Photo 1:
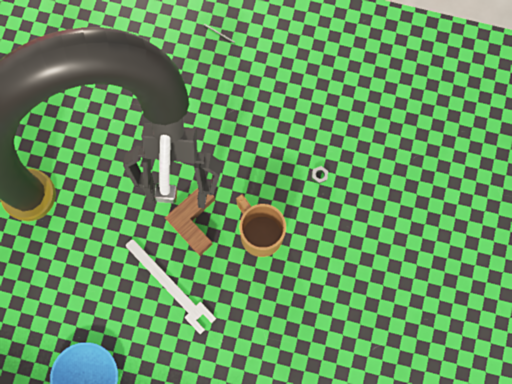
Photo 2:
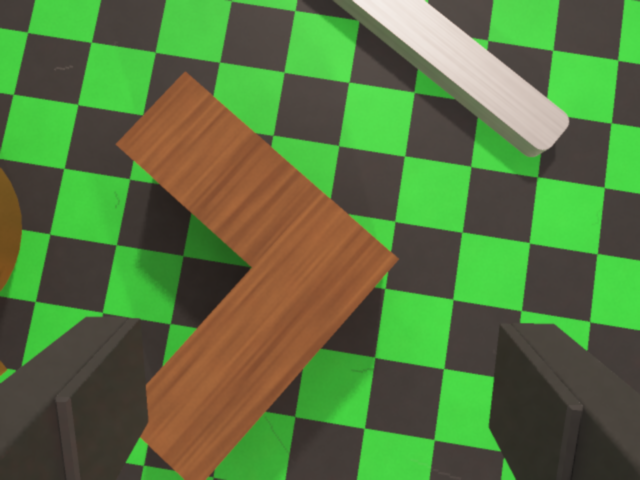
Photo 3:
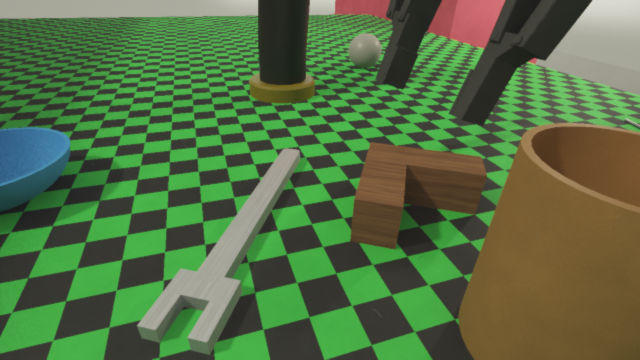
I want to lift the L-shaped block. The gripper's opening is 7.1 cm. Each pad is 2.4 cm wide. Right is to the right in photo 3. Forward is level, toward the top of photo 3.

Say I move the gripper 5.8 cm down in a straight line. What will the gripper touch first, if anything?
The L-shaped block
